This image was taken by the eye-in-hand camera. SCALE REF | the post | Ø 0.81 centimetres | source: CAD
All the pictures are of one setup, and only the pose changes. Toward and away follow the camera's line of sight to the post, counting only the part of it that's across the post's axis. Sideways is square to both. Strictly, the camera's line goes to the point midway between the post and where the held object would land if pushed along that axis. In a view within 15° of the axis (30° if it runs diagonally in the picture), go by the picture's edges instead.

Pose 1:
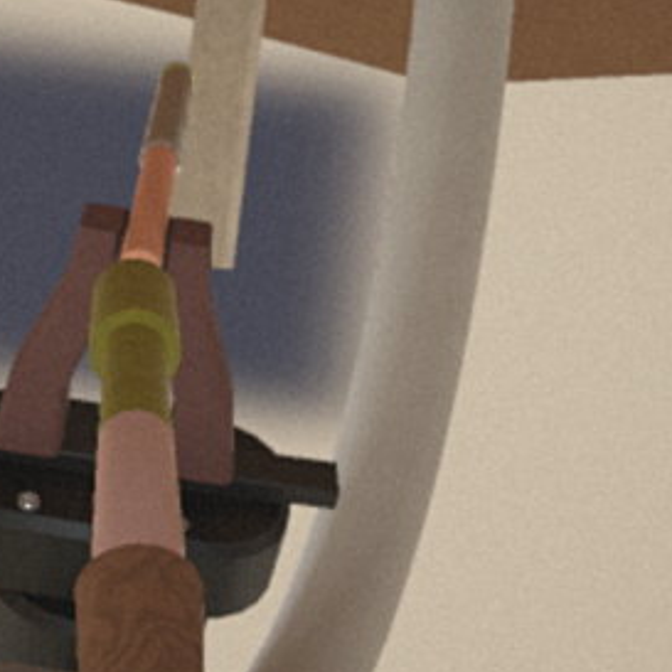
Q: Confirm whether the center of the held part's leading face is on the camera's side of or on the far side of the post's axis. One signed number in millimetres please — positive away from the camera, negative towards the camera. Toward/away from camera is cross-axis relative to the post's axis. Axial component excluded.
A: 0.0
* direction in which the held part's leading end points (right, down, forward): [-0.10, -0.33, 0.94]

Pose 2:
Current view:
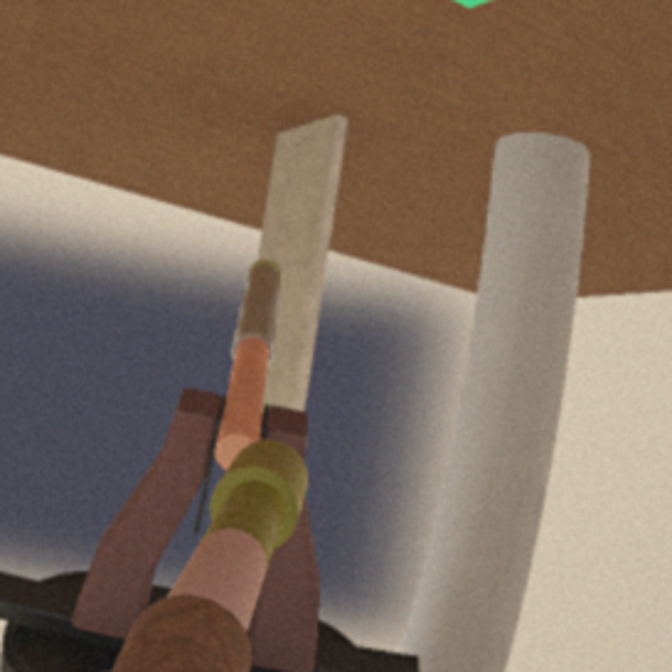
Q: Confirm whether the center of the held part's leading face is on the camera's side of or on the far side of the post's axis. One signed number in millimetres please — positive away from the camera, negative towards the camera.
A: +2.2
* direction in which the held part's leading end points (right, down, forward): [0.13, -0.01, 0.99]

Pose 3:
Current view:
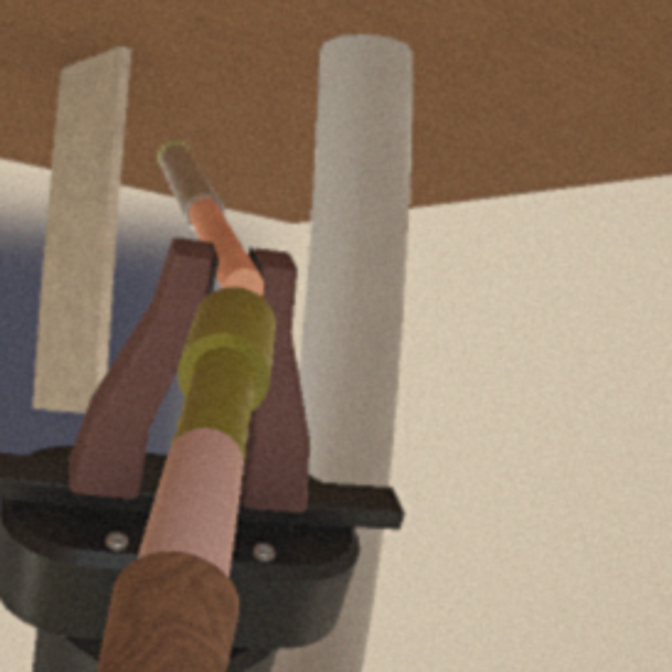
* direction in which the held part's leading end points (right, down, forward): [0.07, -0.28, 0.96]

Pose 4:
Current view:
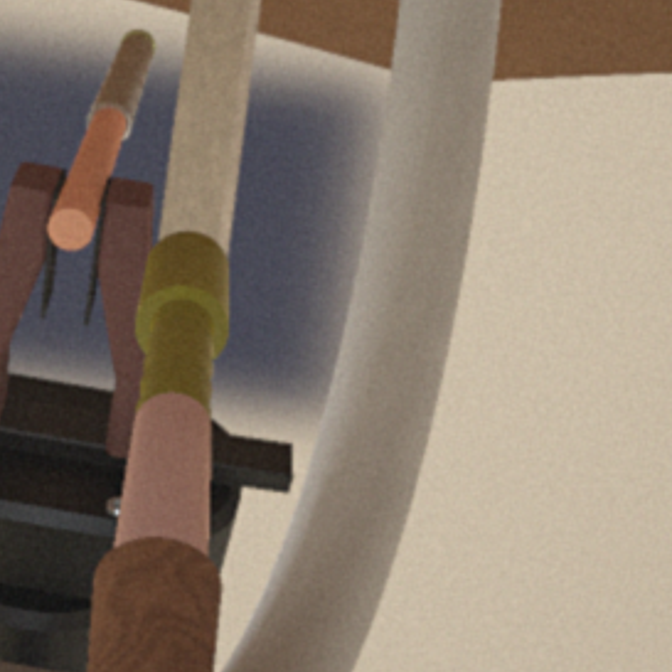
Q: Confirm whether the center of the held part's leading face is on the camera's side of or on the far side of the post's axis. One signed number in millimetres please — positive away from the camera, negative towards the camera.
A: +1.8
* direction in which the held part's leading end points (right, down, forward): [-0.01, -0.37, 0.93]

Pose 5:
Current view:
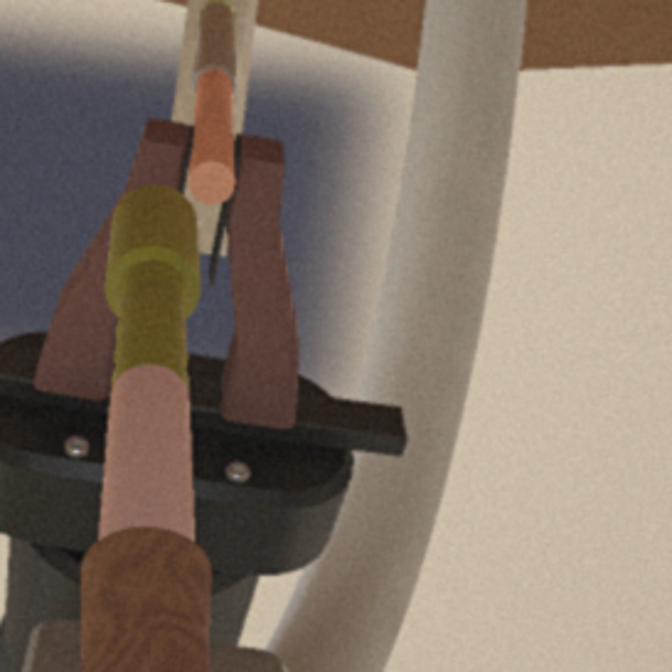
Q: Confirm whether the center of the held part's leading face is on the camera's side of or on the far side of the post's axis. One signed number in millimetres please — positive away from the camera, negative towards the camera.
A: +7.3
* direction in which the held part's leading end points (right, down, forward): [-0.06, -0.45, 0.89]

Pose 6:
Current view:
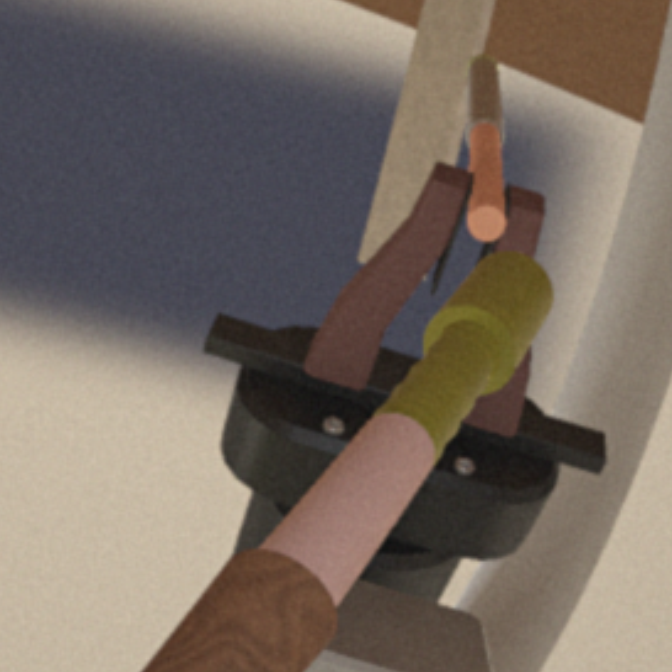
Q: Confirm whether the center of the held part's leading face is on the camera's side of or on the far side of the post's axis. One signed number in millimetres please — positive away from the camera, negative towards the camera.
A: -6.5
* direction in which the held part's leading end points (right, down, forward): [0.49, -0.34, 0.80]

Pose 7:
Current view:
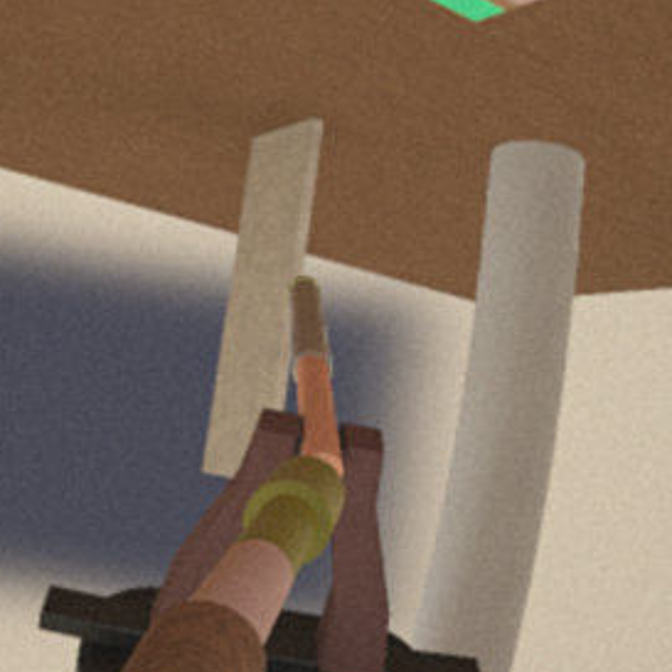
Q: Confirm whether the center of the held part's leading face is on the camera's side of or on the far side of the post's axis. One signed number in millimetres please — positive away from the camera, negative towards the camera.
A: -1.6
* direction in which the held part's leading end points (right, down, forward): [0.19, 0.02, 0.98]

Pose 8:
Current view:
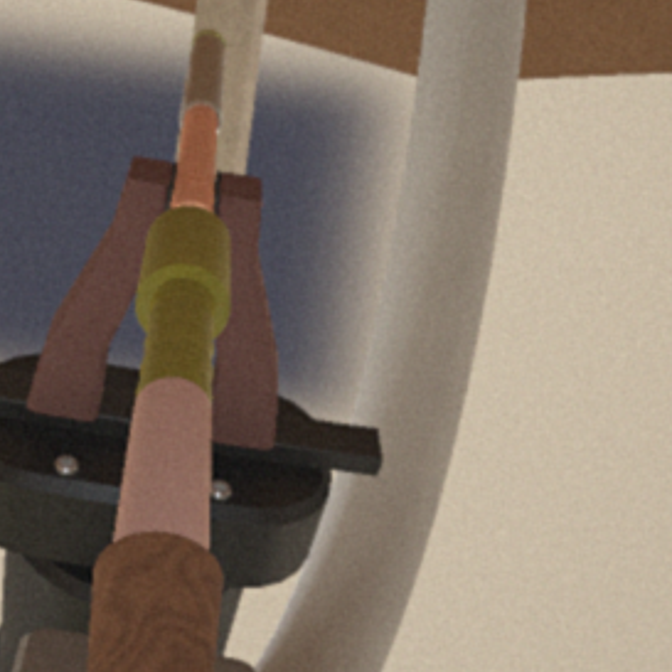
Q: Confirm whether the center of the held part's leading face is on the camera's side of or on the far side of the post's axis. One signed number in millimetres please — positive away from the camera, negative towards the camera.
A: 0.0
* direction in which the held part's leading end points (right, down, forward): [0.00, -0.41, 0.91]
